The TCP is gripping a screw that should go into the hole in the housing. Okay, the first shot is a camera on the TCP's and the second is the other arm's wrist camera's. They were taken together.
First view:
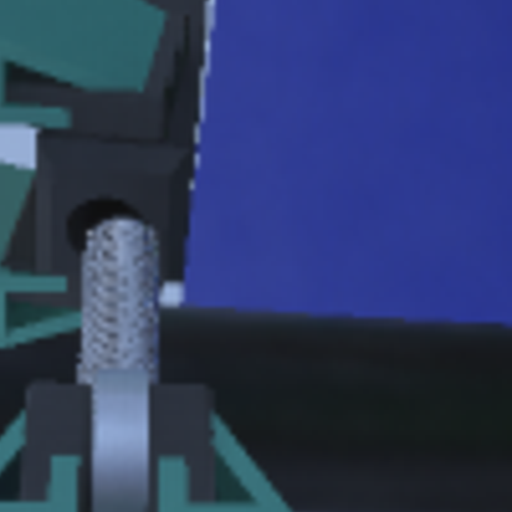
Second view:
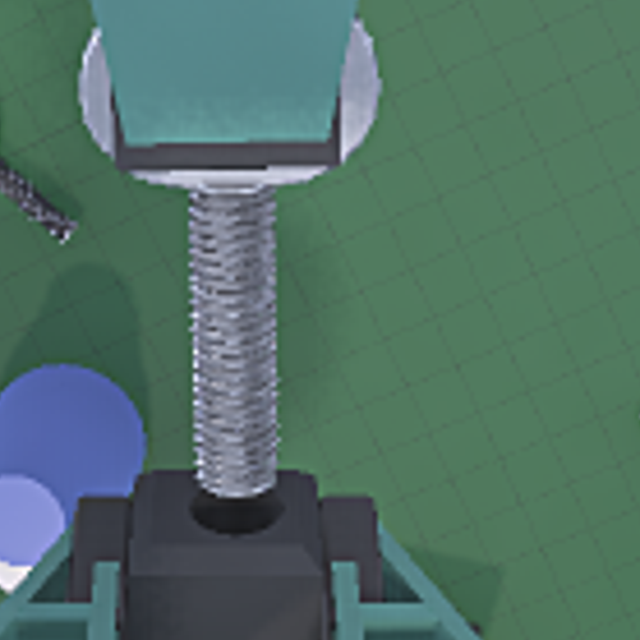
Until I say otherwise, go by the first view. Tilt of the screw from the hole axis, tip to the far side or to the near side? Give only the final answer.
far side
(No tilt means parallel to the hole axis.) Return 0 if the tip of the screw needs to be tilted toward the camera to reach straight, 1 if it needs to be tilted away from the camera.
0
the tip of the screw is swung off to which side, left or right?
left
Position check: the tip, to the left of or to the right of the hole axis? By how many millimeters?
2 mm right
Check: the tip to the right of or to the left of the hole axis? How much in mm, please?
2 mm right
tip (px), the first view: [122, 246]
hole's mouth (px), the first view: [106, 231]
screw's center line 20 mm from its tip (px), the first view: [120, 364]
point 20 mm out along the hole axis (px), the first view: [88, 349]
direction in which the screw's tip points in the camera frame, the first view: [0.02, -0.59, 0.81]
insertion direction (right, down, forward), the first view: [0.09, -0.60, 0.79]
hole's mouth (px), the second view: [236, 508]
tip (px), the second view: [237, 477]
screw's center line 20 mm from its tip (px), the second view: [233, 288]
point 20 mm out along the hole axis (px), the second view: [236, 327]
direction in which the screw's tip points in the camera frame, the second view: [0.02, 0.88, 0.47]
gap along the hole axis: 2 mm
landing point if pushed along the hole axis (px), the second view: [237, 496]
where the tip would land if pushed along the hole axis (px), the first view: [123, 233]
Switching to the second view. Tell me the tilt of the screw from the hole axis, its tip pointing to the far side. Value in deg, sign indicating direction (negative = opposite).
-4.2
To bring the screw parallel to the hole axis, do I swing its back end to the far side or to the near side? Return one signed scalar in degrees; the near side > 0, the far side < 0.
4.2
